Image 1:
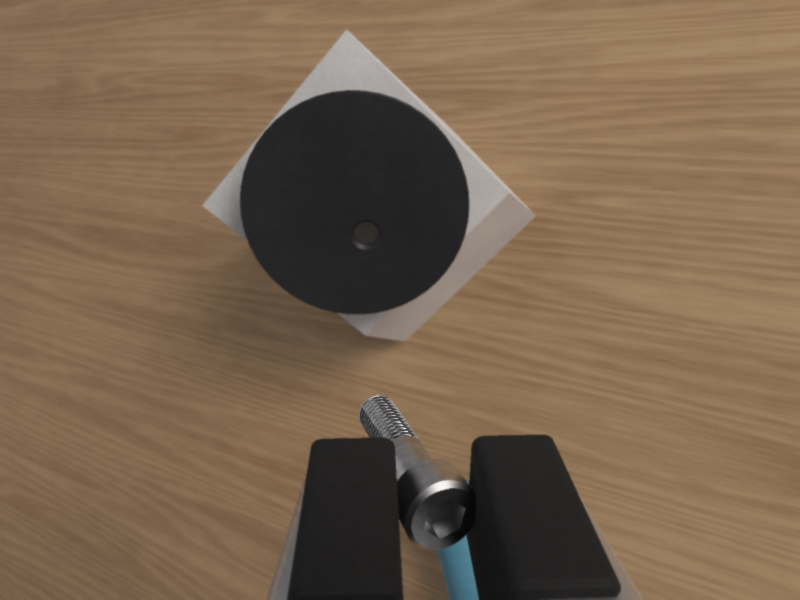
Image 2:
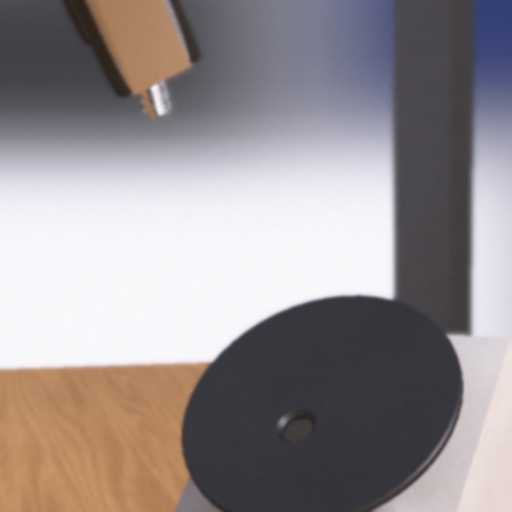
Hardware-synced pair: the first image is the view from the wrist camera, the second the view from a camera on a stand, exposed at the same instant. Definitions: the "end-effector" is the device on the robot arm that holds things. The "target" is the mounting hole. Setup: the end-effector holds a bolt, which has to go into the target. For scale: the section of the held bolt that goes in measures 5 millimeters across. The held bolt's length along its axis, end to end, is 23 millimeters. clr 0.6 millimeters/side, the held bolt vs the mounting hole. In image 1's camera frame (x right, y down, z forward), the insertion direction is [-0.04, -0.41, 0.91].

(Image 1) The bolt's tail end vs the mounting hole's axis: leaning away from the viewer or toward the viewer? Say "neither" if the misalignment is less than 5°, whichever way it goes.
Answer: Toward
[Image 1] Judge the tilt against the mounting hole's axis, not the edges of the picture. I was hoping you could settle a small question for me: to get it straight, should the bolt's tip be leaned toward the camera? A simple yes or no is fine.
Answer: Yes
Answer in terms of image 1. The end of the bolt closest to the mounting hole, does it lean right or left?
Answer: It leans left.
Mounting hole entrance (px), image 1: [366, 234]
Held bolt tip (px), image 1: [376, 411]
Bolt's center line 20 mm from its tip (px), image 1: [433, 500]
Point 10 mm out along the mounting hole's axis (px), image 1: [365, 247]
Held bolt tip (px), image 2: [156, 106]
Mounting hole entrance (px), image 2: [296, 425]
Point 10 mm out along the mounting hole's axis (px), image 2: [280, 394]
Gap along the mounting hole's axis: 84 mm
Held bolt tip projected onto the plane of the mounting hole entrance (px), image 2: [312, 425]
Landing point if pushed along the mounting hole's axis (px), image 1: [374, 224]
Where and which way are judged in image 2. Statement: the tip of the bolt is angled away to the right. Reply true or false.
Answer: false
